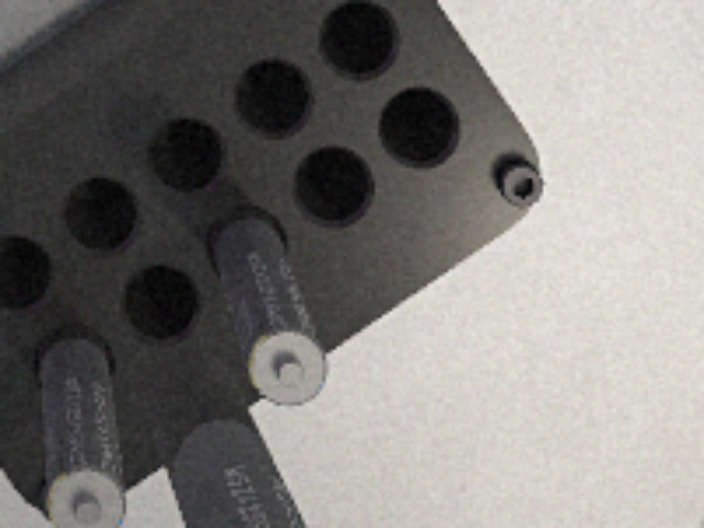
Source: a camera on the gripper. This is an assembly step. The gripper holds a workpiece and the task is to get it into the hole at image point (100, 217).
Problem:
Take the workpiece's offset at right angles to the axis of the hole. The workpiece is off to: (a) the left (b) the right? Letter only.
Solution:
b

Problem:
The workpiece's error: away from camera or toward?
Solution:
Toward the camera.

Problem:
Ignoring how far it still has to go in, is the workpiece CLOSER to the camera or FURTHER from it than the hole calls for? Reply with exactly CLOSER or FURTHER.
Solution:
CLOSER

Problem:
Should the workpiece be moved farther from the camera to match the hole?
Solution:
Yes

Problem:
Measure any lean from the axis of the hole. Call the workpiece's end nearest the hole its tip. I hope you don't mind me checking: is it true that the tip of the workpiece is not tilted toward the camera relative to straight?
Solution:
Yes

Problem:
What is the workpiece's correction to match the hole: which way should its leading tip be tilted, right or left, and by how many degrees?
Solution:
Right, 5 degrees

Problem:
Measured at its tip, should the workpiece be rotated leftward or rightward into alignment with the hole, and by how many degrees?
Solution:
Rightward, 5°

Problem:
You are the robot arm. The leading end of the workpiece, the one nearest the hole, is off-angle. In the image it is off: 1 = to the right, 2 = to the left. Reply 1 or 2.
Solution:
2
